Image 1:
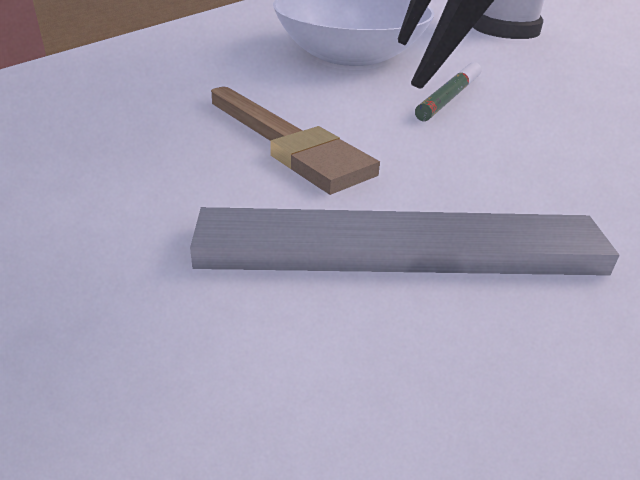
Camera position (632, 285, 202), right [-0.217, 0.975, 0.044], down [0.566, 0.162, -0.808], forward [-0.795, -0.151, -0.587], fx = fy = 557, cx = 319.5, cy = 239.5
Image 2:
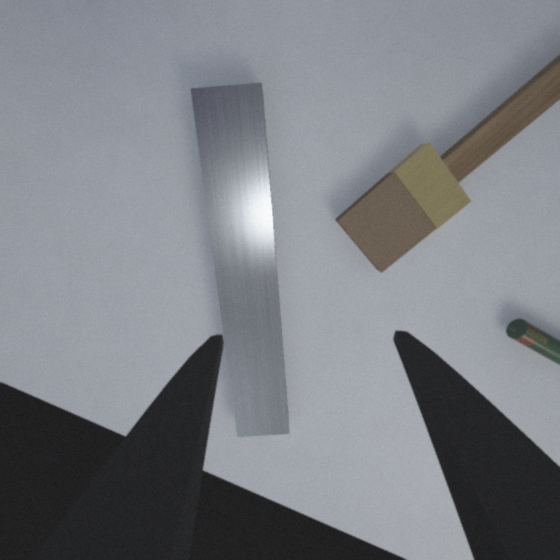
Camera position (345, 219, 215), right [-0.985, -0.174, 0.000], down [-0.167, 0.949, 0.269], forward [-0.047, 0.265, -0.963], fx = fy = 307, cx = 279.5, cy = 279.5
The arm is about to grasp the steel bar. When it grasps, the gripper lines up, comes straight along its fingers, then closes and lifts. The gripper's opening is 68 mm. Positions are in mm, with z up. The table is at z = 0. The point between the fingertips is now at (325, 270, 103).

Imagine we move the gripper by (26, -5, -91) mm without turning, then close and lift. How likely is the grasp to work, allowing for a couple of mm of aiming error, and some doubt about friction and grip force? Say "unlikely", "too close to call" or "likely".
too close to call

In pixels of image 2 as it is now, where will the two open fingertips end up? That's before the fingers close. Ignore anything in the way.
(209, 264) and (310, 261)
